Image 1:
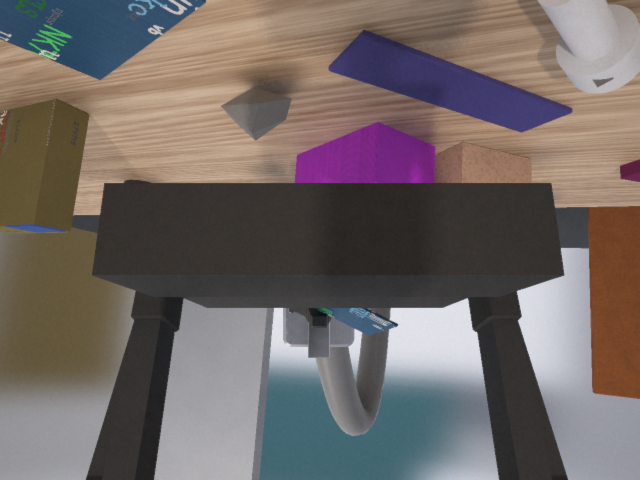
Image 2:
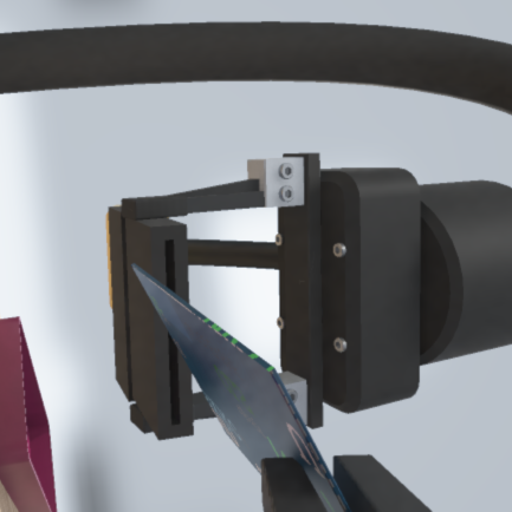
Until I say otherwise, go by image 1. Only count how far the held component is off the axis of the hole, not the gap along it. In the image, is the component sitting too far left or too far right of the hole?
Left

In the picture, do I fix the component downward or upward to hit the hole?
Fix it downward in the picture.

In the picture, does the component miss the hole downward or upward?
It misses upward in the picture.
